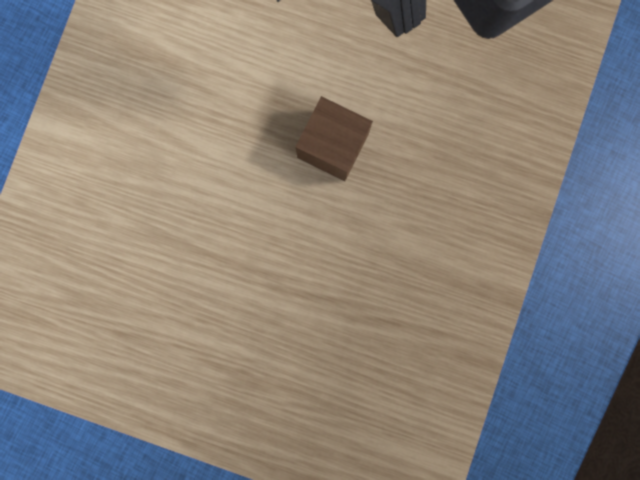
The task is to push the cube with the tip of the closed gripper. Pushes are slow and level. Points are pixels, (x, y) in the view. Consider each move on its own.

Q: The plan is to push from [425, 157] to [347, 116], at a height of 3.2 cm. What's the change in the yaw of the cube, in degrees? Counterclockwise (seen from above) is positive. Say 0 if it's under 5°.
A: 52

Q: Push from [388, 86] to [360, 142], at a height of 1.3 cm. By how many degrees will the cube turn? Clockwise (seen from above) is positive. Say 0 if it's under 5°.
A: 24

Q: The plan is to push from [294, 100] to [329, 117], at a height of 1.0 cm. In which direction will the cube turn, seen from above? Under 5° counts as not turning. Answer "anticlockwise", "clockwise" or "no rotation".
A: clockwise

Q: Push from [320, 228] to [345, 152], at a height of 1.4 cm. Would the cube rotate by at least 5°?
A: Yes.

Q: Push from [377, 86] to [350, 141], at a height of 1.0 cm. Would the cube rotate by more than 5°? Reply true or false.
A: true

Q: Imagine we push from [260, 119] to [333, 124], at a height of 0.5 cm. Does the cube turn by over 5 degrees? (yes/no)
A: yes

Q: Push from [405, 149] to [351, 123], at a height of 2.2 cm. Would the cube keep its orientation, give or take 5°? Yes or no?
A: No

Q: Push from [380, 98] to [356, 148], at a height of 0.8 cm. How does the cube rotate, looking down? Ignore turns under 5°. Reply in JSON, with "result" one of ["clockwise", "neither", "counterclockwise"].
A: {"result": "clockwise"}
